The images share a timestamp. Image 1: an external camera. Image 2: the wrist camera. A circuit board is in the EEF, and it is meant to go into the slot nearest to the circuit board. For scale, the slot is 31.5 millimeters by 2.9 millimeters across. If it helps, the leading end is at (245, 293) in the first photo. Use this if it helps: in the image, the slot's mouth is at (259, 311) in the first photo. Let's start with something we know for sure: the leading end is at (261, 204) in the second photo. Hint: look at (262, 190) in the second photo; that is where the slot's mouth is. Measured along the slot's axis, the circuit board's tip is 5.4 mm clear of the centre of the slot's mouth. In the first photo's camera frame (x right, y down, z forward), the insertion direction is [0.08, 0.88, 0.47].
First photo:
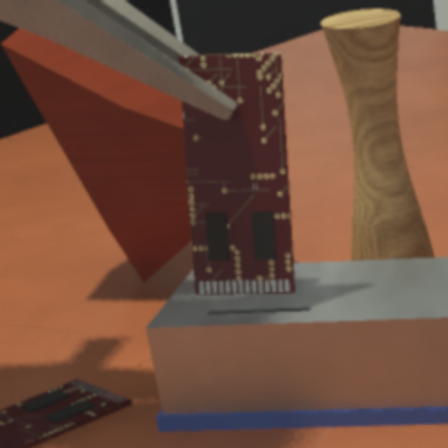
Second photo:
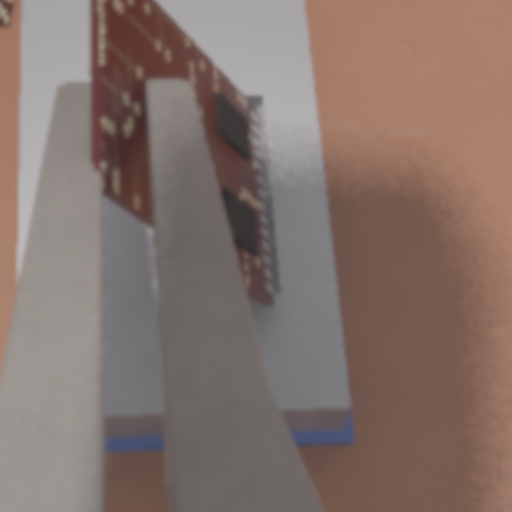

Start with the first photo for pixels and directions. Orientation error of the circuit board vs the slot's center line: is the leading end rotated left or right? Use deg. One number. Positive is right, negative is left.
-6
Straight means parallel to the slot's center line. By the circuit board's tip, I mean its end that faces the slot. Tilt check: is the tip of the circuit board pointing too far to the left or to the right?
left
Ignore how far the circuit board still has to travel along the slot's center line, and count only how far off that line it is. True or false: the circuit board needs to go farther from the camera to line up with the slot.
False
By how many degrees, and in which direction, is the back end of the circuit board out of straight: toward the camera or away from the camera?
15°, away from the camera
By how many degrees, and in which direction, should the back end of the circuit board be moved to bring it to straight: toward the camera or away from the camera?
15°, toward the camera
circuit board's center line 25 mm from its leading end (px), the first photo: (239, 208)
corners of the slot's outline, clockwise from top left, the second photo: (245, 95), (262, 95), (280, 293), (261, 294)
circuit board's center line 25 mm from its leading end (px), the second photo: (211, 159)
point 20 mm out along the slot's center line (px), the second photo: (260, 155)
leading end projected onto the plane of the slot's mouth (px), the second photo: (261, 212)
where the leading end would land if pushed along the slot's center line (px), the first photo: (248, 310)
